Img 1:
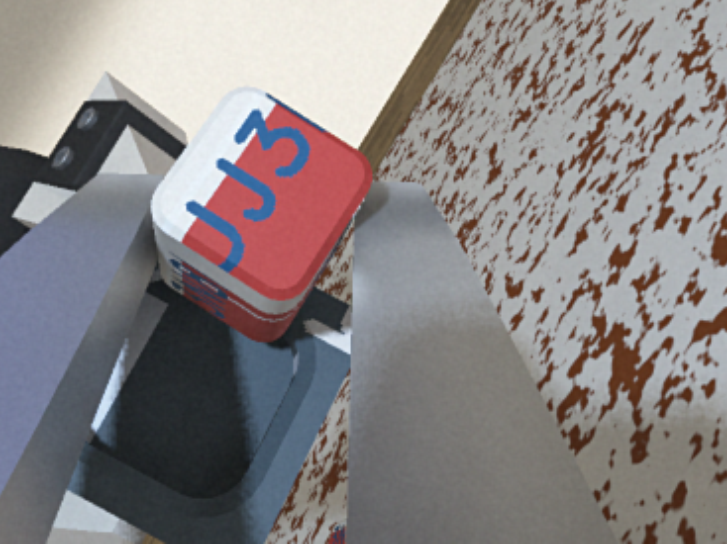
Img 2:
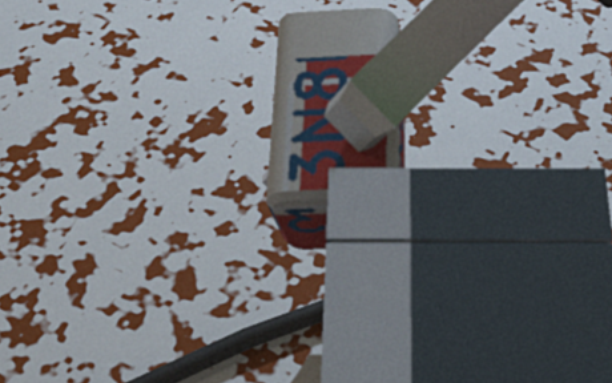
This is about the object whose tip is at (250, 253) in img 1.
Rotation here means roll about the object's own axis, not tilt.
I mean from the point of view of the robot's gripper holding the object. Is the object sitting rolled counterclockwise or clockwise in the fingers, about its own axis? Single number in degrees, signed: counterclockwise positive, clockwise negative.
-30
